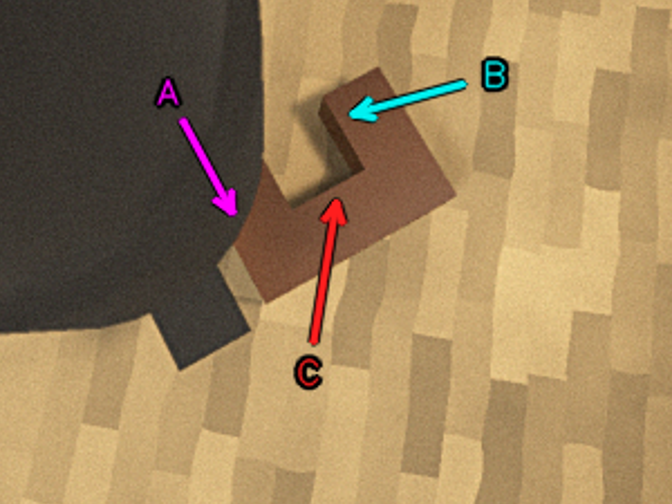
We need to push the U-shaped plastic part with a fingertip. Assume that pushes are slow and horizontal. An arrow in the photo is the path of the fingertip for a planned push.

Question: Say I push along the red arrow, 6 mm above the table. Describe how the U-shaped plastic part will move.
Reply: It slides along with almost no turn.
